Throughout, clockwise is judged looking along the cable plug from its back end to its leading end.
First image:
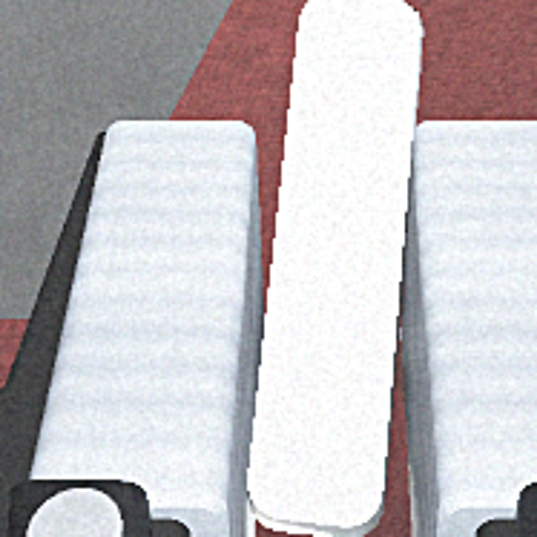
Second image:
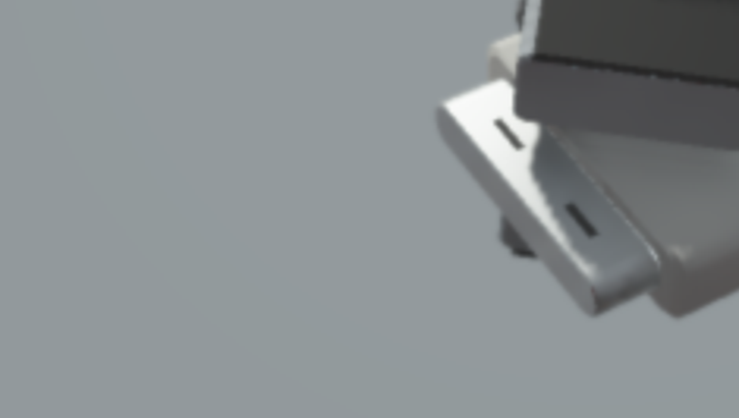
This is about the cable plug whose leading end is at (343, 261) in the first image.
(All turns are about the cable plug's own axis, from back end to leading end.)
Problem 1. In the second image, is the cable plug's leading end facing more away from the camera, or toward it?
Toward

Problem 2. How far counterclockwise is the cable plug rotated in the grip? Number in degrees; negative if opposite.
-6

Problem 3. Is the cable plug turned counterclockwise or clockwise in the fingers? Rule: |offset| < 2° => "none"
Clockwise
